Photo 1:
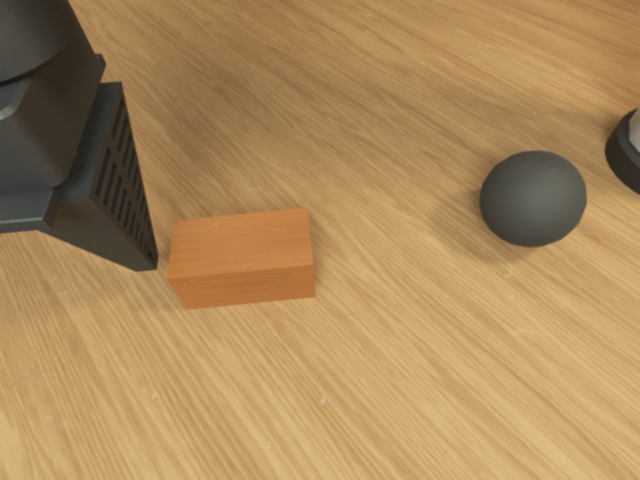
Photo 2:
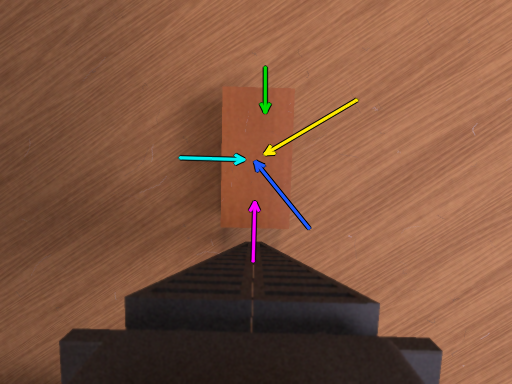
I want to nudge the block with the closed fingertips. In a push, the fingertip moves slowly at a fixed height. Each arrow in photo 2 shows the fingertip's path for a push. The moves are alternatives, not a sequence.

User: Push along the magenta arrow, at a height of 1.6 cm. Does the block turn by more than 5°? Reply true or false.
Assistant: false

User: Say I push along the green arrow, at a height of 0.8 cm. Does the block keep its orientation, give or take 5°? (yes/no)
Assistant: yes

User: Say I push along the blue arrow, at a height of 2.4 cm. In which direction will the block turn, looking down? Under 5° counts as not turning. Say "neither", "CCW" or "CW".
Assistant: CW
